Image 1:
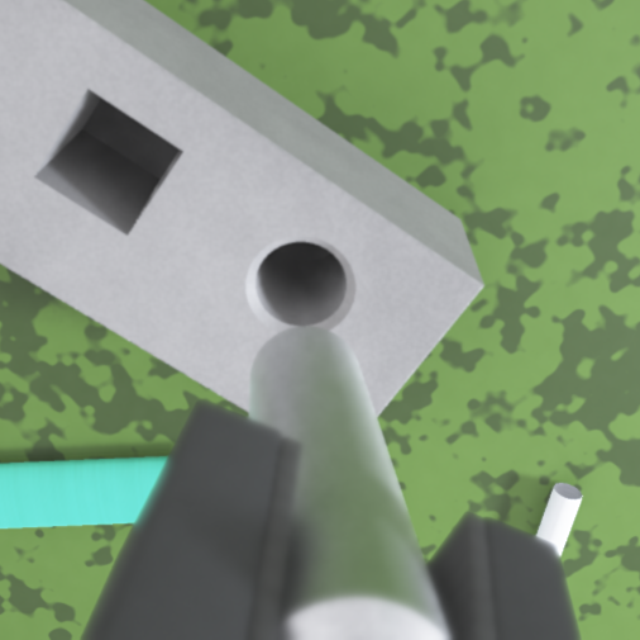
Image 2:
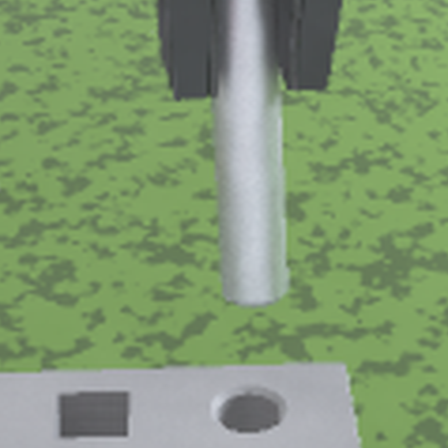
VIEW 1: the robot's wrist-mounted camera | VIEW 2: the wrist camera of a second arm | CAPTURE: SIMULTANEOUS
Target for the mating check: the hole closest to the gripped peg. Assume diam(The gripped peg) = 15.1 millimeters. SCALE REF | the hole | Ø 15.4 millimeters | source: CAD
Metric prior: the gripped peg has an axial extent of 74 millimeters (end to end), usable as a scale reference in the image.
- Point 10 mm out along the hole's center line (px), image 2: (248, 374)
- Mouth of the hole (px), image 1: (300, 287)
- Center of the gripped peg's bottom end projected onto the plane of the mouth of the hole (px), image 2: (254, 406)
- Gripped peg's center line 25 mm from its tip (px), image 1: (314, 442)
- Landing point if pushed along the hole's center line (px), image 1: (310, 289)
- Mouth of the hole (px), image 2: (248, 408)
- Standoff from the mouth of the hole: 31 mm
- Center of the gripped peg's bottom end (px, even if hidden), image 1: (304, 375)
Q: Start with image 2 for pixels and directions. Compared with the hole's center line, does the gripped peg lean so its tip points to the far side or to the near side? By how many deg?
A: 11 degrees to the near side
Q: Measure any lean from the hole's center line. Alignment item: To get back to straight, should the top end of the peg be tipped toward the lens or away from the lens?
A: The top end should be tipped 11° toward the lens.
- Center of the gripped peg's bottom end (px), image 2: (255, 297)
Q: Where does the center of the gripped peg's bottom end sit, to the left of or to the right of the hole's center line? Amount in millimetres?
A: 1 mm right
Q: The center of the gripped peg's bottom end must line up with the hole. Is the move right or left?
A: Left
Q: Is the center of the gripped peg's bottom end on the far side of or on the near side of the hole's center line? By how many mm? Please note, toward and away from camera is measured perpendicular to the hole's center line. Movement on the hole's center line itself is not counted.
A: 1 mm to the far side
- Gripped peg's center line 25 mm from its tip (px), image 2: (250, 193)
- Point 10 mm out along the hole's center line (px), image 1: (298, 312)
